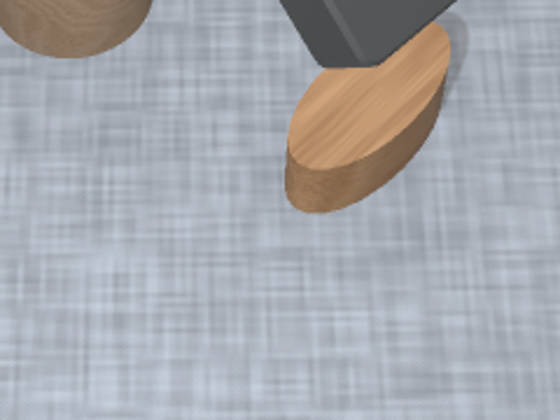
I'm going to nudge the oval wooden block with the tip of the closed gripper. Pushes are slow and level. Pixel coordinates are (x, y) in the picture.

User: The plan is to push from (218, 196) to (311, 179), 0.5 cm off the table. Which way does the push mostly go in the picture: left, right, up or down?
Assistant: right

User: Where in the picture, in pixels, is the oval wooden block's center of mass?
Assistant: (367, 116)

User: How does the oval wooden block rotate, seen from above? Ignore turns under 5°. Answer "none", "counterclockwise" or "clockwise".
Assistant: counterclockwise
